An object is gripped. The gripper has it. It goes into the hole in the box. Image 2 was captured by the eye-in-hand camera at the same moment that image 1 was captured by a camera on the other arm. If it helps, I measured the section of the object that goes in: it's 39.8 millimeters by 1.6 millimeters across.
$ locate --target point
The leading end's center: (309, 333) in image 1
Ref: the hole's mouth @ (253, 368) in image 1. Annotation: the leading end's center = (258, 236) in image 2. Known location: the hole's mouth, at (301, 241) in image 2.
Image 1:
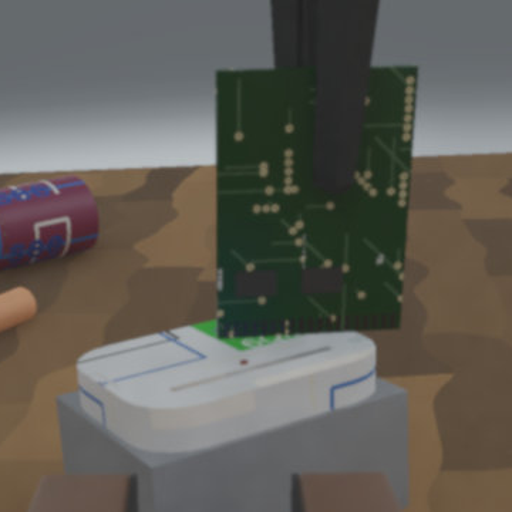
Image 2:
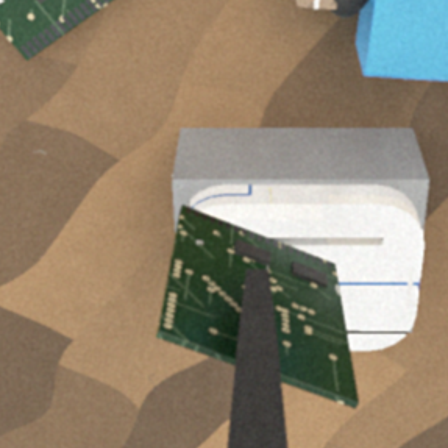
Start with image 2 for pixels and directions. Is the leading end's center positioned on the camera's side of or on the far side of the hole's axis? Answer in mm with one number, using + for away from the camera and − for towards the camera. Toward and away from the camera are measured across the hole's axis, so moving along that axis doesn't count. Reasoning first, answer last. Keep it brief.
Image 2: leading end at (258, 236), hole at (301, 241)
Image 1: leading end at (309, 333), hole at (253, 368)
Let g be the gap along the axis, d the offset away from image 2's camera, and s the offset to the right in image 2
s ≈ -10.4 mm
In image 2 it looks -1.9 mm out along the axis: 0.55 g + 0.83 d + 0.03 s = -1.9
In image 1 it looks 6.8 mm out along the axis: 0.94 g + 0.29 d - 0.19 s = 6.8
Solving: g = 7.2 mm, d = -6.7 mm
Final answer: -6.7
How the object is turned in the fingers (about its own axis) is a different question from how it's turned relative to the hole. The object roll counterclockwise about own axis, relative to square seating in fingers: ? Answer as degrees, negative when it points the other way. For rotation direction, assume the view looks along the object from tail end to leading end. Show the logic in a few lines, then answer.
Across its leading end, its midline runs from (181, 206) to (334, 265)
Square in the fingers, that would run from (176, 236) to (341, 236)
So it's rolled about 23° clockwise
Final answer: -23
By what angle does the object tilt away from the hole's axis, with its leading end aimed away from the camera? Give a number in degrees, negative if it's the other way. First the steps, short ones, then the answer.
If it were straight, the object would be seen about 33° from end-on
It's seen about 26° from end-on
Its tail end leans 33 - 26 = 7° towards the camera, so its leading end points away from the camera
Final answer: 7
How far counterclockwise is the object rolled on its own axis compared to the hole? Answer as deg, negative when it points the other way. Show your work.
Across its leading end, its midline runs from (181, 206) to (334, 265)
Matched to the hole, that would run from (176, 236) to (341, 236)
So it's rolled about 23° clockwise
Final answer: -23
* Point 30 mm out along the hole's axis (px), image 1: (245, 233)
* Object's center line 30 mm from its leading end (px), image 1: (313, 199)
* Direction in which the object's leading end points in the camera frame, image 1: [-0.01, 0.91, 0.42]
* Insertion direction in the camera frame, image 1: [0.06, 0.94, 0.32]
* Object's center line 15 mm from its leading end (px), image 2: (259, 265)
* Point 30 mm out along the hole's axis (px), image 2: (307, 316)
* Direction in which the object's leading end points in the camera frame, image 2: [0.00, -0.42, 0.91]
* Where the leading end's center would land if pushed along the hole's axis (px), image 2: (258, 220)
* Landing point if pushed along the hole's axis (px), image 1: (310, 364)
